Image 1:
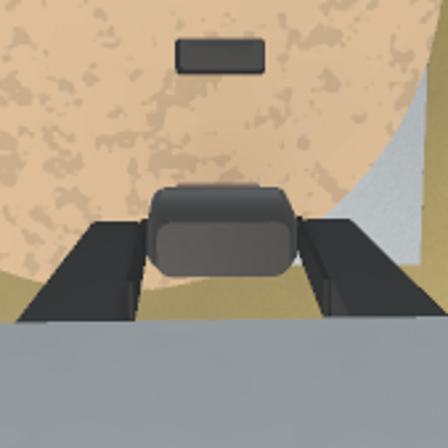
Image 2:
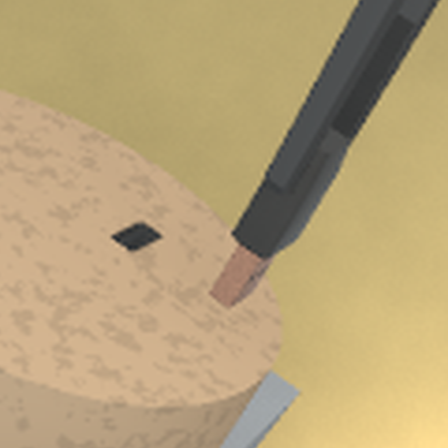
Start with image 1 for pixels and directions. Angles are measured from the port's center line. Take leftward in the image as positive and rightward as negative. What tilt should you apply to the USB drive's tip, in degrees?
-3°
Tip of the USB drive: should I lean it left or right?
Right.
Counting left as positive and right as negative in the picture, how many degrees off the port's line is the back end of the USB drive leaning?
-3°
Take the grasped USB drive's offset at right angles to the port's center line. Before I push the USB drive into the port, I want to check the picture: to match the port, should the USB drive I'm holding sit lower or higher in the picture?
higher
